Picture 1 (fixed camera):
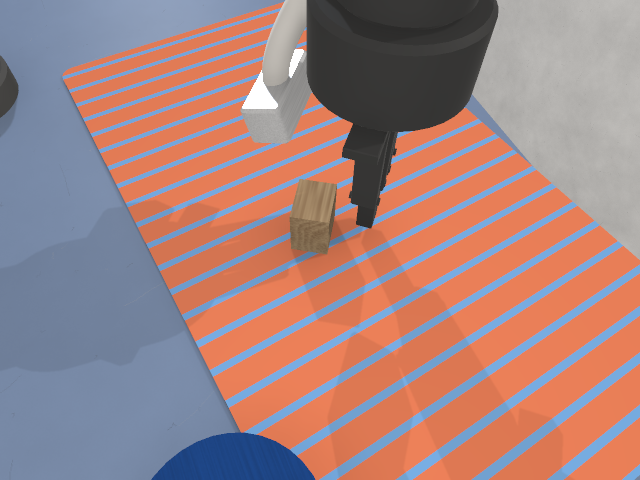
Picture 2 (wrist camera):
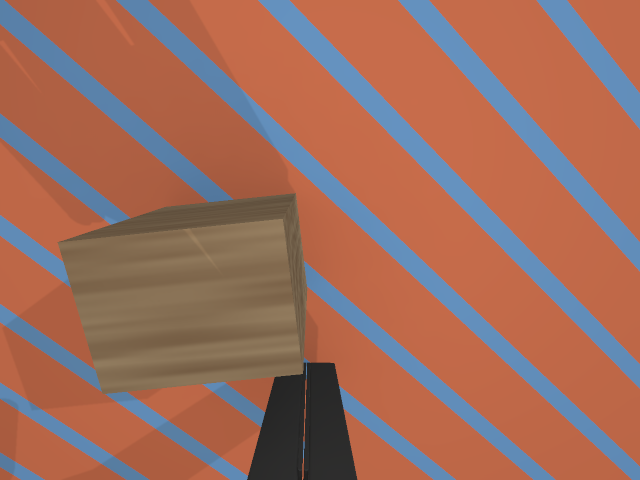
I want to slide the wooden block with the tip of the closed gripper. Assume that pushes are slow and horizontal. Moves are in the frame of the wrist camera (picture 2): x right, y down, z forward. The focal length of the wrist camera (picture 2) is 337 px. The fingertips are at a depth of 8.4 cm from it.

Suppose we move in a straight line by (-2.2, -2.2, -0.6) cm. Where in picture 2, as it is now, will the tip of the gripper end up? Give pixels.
(211, 297)

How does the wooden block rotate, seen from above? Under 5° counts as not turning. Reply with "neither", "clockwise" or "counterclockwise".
clockwise
